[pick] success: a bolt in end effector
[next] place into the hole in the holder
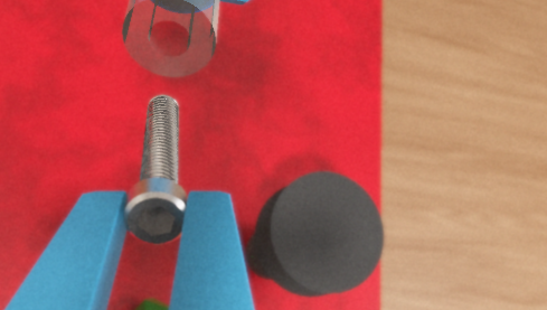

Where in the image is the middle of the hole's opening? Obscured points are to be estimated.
(169, 39)
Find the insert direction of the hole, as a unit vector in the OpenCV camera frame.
[-0.02, -0.75, 0.66]
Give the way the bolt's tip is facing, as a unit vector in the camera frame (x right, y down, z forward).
[-0.13, -0.57, 0.81]
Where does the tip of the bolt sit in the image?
(163, 108)
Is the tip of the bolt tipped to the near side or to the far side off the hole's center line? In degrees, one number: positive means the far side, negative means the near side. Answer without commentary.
15
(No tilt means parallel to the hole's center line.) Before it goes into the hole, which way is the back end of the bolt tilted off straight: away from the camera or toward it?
The back end is tilted 15° toward the camera.
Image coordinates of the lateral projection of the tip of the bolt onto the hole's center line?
(166, 55)
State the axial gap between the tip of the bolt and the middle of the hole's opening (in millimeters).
5.1 mm
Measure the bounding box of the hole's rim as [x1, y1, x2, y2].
[148, 20, 190, 56]
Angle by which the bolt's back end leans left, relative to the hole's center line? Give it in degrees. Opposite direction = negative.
-2
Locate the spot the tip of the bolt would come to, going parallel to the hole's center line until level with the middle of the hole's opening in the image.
(165, 91)
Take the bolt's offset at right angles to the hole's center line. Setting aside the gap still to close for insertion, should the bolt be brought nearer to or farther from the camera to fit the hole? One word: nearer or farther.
nearer
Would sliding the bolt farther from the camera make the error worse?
Yes
